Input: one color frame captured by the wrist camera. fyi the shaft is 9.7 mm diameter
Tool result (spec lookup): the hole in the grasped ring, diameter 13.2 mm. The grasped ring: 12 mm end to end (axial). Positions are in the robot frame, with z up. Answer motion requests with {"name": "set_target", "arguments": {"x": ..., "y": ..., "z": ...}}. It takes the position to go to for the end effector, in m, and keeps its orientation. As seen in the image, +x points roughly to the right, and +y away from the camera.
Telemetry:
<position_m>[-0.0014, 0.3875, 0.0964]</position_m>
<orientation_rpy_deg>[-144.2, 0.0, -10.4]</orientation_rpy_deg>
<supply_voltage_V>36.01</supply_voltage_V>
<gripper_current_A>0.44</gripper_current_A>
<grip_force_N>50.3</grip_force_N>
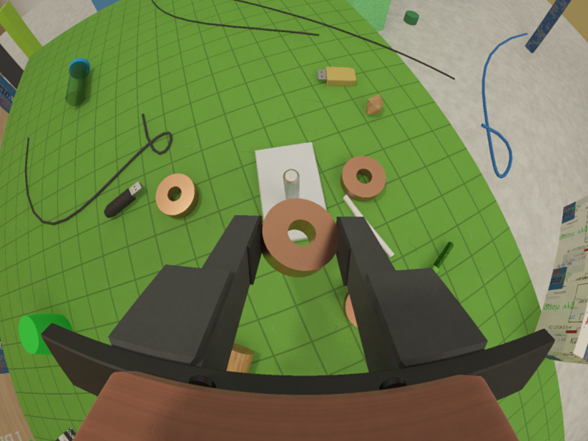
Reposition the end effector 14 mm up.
{"name": "set_target", "arguments": {"x": -0.0014, "y": 0.3875, "z": 0.1104}}
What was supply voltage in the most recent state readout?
36.01 V
